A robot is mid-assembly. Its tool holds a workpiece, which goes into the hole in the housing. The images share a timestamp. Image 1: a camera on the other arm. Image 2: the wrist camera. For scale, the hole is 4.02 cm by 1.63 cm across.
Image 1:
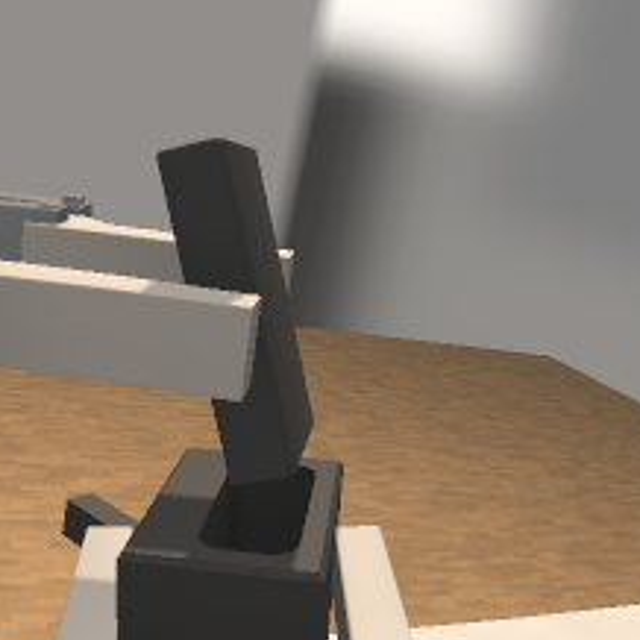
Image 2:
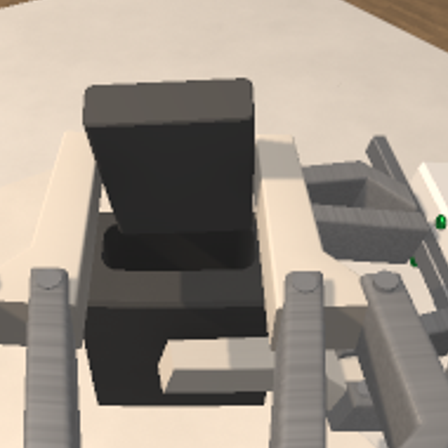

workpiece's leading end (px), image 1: (276, 452)
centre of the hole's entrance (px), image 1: (262, 502)
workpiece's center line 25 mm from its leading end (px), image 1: (244, 305)
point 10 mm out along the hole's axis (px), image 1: (264, 447)
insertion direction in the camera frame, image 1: [-0.04, 0.95, 0.32]
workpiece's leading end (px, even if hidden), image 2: (185, 214)
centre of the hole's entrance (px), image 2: (178, 246)
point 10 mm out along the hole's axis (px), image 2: (178, 221)
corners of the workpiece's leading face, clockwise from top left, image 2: (121, 200), (249, 195), (251, 228), (120, 233)
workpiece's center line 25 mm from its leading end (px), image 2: (177, 166)
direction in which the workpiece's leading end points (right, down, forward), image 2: [0.06, 0.60, 0.80]
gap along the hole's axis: 10.0 mm
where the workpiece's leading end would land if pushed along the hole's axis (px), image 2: (185, 239)
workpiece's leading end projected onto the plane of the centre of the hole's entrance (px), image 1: (273, 507)
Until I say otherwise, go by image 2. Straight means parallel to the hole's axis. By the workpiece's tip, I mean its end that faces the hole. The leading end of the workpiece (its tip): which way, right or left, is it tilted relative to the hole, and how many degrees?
Right, 4°
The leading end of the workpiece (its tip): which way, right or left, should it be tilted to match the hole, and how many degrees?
Left, 4°
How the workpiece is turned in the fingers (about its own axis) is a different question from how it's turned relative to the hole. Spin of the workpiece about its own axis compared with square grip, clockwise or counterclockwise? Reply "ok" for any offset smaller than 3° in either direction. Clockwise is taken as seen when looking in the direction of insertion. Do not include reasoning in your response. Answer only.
ok
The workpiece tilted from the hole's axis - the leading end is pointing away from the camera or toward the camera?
away
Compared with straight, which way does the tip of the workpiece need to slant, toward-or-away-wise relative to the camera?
Toward the camera
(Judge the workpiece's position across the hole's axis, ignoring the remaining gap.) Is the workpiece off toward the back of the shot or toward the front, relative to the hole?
Toward the back
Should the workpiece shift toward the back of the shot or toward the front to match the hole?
Toward the front
